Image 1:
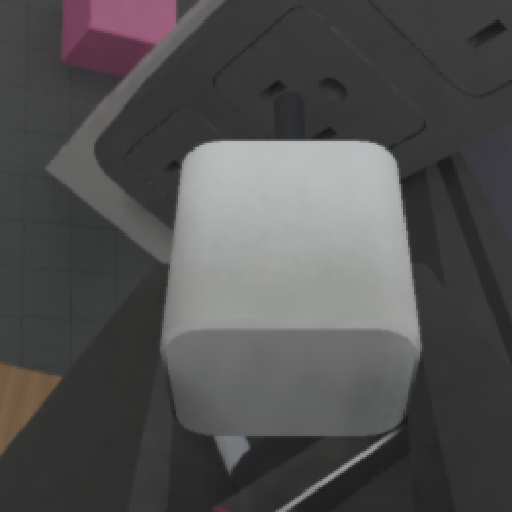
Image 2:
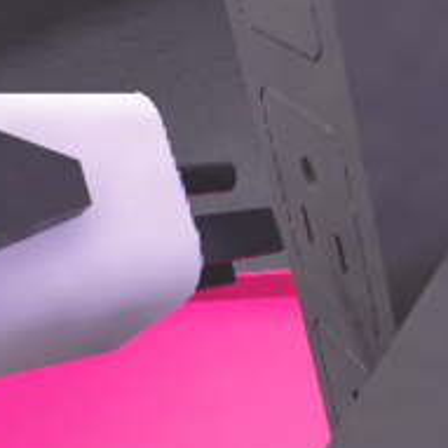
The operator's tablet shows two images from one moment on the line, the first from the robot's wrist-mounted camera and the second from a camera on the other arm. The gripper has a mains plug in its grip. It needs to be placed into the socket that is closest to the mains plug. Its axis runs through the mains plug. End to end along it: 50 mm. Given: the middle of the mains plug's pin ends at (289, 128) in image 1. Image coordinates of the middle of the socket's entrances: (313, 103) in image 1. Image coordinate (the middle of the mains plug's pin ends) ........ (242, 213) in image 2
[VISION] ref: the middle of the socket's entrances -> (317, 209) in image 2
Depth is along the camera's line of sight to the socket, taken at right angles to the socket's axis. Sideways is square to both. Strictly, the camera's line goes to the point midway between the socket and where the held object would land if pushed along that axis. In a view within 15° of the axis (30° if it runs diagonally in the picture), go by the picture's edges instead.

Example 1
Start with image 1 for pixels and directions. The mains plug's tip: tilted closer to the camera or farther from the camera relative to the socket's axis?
farther
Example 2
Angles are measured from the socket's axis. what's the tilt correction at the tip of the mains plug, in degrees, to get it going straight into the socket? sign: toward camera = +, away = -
+15°
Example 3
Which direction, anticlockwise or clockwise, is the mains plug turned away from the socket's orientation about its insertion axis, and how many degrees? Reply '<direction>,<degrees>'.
anticlockwise,38
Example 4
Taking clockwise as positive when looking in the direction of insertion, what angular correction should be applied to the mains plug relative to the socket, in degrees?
38°
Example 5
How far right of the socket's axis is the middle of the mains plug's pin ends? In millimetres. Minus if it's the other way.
-1.3
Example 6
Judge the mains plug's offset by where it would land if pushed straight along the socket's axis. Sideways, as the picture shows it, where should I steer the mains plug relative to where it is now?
Further right
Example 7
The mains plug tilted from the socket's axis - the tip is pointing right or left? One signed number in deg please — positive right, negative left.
-21
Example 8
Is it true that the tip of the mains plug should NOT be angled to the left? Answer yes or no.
yes
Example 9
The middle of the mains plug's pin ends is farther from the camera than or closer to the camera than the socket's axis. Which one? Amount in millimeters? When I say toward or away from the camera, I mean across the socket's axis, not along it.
3.0 mm closer
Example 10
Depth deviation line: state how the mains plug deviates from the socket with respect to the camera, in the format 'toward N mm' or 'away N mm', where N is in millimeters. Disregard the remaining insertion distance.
toward 3.0 mm
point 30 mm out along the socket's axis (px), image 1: (238, 225)
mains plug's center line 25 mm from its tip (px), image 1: (289, 238)
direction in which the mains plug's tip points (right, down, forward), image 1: [0.00, -0.72, 0.69]
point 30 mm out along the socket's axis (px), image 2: (107, 285)
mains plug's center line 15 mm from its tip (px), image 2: (143, 225)
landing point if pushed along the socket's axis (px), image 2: (308, 189)
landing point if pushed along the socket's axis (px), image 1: (313, 89)
